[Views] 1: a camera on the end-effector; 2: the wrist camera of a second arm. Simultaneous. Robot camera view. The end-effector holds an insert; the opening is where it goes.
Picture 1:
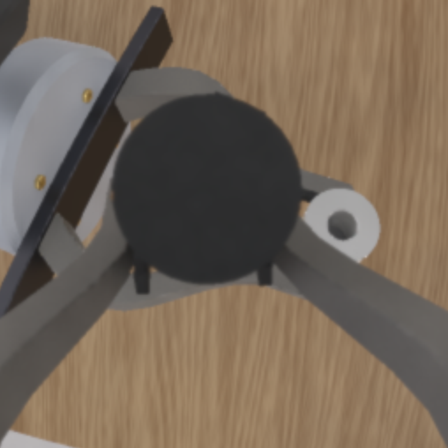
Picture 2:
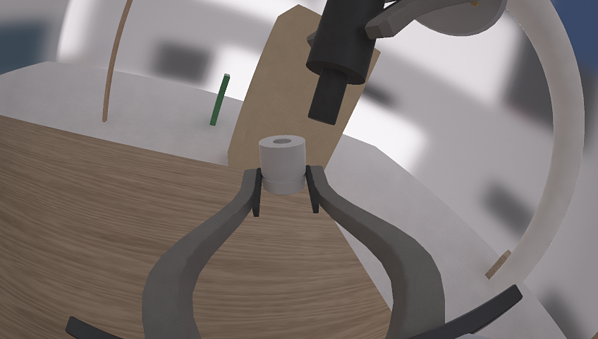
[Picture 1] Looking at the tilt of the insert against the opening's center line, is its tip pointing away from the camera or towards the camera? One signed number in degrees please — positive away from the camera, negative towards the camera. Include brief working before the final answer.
If it were straight, the insert would be seen about 21° from end-on
It's seen about 1° from end-on
Its back end leans 21 - 1 = 20° towards the camera, so its tip points away from the camera
Final answer: 20

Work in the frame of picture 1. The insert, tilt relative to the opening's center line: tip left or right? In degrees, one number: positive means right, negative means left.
-9
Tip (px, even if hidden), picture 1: (194, 189)
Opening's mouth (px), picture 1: (342, 224)
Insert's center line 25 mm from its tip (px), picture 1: (197, 189)
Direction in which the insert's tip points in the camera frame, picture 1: [-0.09, -0.01, 1.00]
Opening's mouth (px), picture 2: (282, 140)
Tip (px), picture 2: (321, 121)
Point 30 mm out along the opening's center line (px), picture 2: (279, 76)
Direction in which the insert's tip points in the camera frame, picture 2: [-0.28, 0.94, 0.19]
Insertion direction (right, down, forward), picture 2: [0.02, 0.92, 0.40]
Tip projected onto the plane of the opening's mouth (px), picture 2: (320, 173)
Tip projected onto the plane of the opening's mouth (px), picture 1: (196, 210)

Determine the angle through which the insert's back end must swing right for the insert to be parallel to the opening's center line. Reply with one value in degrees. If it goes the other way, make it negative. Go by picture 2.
-18

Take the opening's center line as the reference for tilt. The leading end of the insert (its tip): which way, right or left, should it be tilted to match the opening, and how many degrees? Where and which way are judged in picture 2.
Right, 18°
